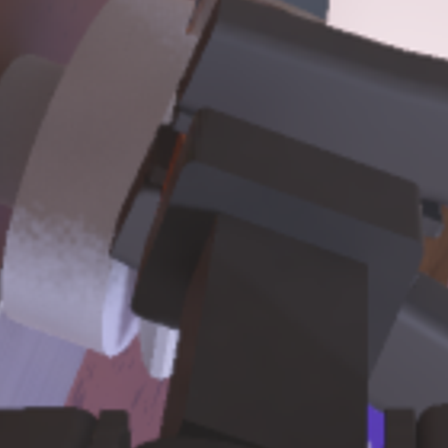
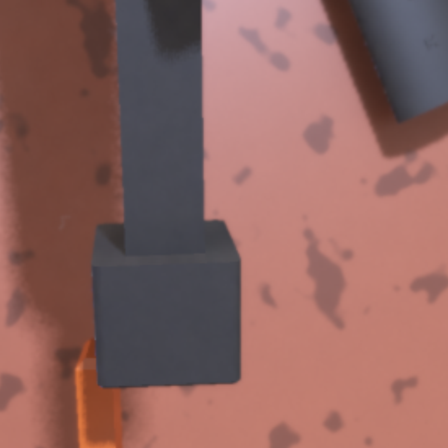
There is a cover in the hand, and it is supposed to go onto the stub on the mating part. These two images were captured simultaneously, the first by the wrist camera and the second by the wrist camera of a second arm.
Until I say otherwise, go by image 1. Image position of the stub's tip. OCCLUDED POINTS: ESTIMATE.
[200, 271]
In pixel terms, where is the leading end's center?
[282, 217]
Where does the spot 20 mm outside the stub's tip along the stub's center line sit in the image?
[175, 385]
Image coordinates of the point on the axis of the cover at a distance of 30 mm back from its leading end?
[264, 394]
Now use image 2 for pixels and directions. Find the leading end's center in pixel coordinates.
[166, 354]
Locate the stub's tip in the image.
[97, 347]
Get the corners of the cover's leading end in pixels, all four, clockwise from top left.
[101, 329], [224, 324], [242, 384], [96, 390]
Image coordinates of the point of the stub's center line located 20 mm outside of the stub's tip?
[87, 157]
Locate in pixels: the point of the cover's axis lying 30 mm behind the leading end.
[157, 48]
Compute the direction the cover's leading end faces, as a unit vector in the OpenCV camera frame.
[0.03, 0.94, 0.34]
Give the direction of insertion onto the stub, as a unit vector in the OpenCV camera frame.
[0.03, 0.95, 0.32]
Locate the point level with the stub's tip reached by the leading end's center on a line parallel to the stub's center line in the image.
[166, 357]
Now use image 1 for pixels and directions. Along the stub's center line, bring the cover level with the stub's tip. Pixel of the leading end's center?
[282, 215]
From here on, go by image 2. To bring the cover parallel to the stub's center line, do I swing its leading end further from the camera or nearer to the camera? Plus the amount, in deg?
nearer, 1°
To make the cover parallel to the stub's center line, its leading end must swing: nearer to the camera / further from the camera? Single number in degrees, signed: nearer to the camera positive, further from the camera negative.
1
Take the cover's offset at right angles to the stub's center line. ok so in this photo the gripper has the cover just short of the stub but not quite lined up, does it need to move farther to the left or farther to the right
farther to the left
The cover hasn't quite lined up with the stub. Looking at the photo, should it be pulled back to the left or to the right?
It should be pulled back to the left.
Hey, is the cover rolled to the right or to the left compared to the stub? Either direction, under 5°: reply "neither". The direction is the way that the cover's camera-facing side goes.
neither
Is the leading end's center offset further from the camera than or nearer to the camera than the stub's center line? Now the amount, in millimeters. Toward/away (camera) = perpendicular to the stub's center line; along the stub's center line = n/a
nearer, 4.5 mm
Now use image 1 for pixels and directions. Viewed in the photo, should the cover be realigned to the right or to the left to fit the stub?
Left
